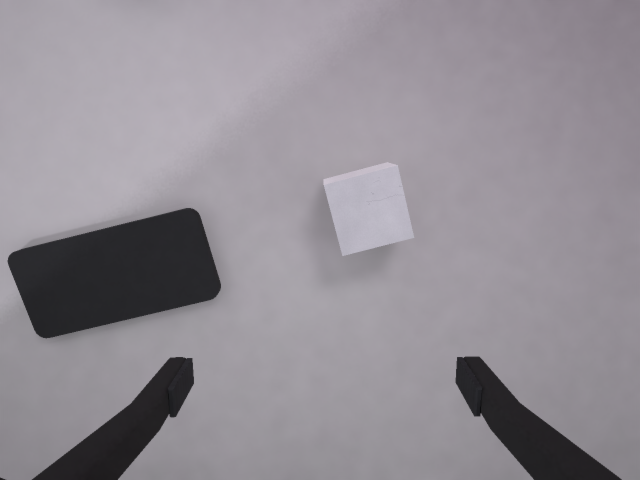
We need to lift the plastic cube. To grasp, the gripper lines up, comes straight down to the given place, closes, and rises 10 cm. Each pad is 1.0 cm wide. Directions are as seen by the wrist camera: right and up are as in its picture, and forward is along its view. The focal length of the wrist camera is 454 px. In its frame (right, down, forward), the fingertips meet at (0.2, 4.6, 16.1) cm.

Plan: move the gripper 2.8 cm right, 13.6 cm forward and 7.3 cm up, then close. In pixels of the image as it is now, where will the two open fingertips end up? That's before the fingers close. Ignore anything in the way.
(294, 199) and (436, 198)

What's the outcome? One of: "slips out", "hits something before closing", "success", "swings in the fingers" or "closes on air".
success
